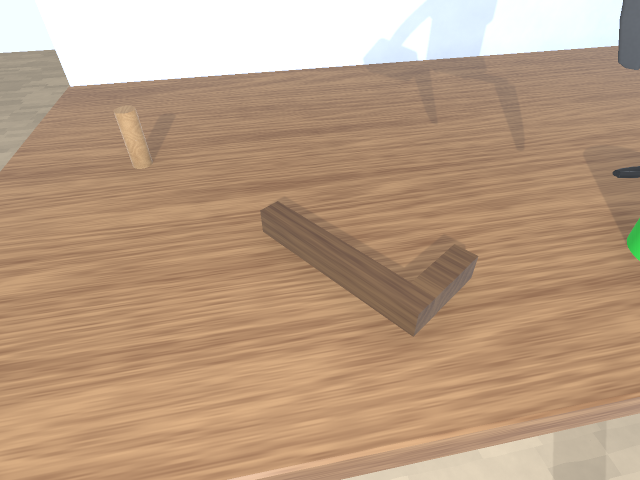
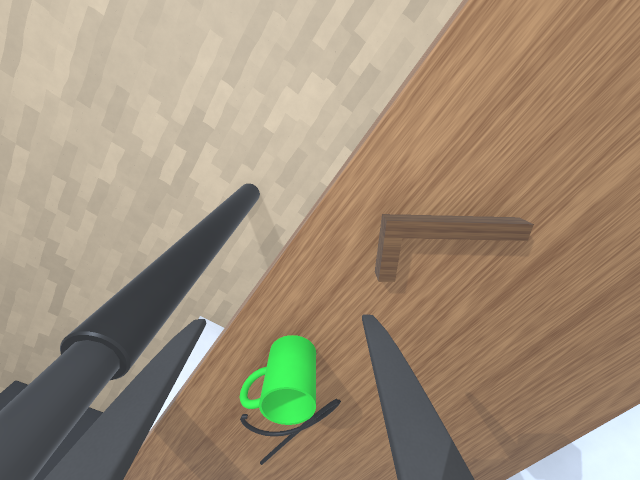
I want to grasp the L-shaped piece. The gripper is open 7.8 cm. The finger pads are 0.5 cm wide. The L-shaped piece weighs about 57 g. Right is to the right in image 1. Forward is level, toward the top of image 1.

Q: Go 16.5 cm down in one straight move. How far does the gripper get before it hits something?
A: All the way
